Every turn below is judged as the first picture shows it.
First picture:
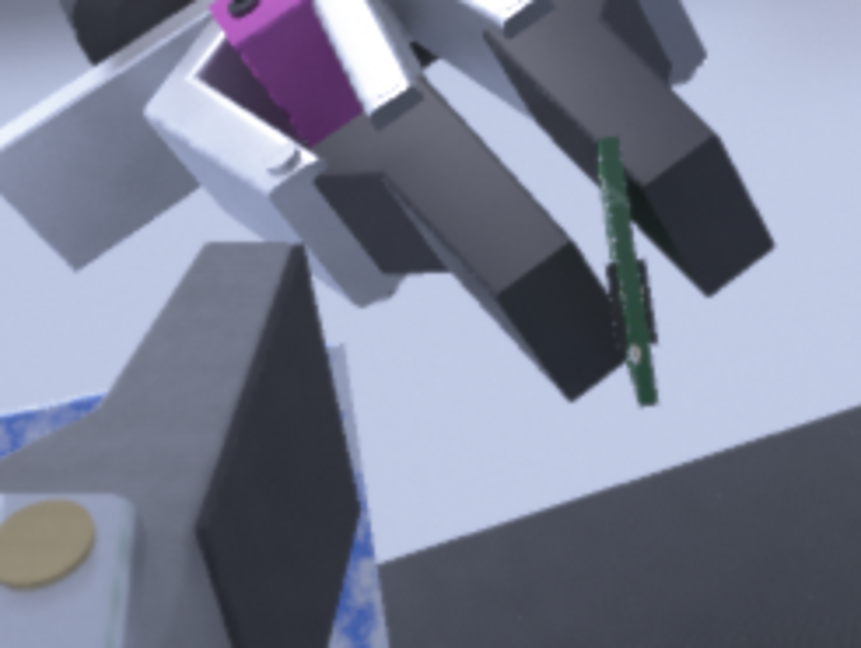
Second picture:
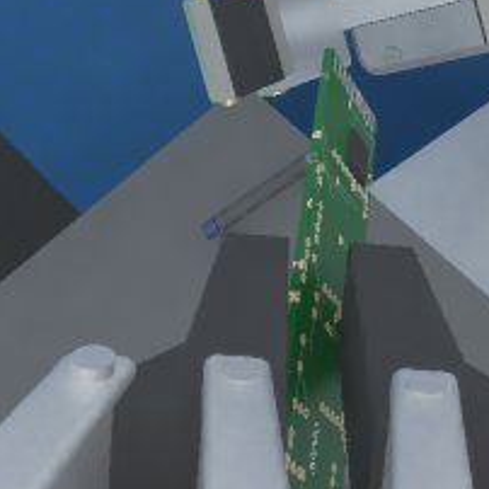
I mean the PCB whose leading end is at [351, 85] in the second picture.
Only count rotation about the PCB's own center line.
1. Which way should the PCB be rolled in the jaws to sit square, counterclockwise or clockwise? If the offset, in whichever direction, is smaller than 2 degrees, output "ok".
counterclockwise
